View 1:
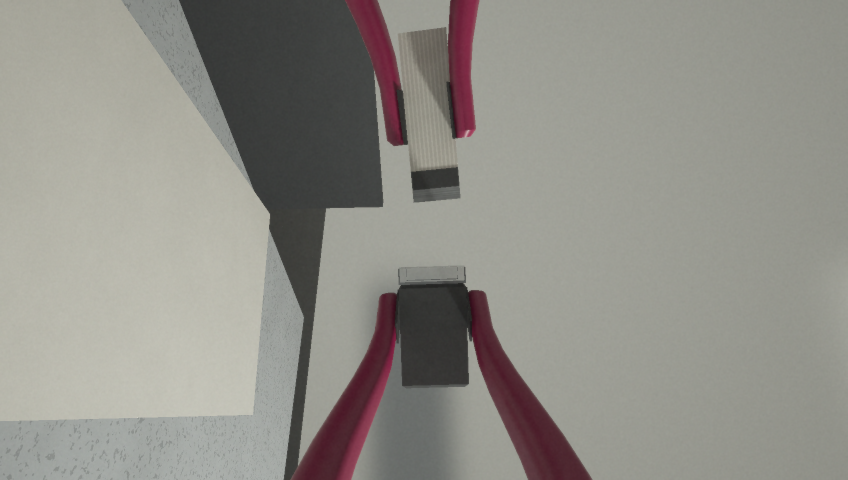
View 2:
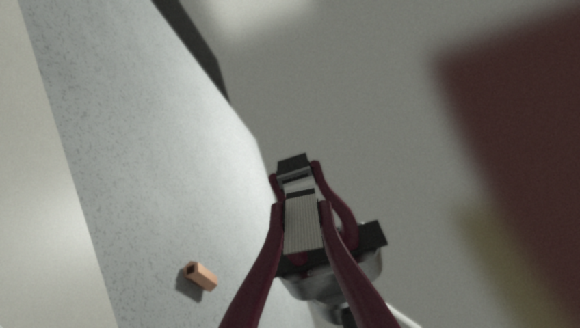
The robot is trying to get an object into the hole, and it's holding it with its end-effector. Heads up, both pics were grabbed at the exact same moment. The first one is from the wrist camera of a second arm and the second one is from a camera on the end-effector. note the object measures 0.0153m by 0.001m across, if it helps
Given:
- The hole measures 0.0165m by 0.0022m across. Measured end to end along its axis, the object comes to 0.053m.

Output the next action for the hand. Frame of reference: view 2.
Swing the object's back end 3° to the right and 5° toward the viewer, pivoting on its leading end. Twist it 5° anticlockwise, as seen from its back end. Move the object 2.1 mm to the left and 2.2 mm away from the viewer. Then push it straight in.

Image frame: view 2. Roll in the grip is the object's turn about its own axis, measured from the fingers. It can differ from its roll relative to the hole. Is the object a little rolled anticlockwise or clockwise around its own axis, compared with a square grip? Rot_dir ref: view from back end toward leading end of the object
Anticlockwise
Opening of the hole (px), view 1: (431, 267)
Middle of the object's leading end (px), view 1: (437, 200)
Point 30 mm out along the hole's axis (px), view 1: (428, 173)
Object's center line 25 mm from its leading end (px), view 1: (430, 122)
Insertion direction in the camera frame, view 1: [0.03, 1.00, 0.03]
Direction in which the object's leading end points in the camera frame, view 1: [0.09, 0.99, 0.10]
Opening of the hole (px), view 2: (295, 178)
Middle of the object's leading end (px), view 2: (300, 188)
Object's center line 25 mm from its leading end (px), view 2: (301, 212)
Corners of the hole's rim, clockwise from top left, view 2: (281, 181), (307, 173), (308, 176), (282, 184)
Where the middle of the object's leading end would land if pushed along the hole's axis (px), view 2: (298, 175)
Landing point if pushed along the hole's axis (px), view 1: (439, 266)

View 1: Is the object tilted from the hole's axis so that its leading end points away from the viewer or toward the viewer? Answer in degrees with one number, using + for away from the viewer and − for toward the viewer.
4
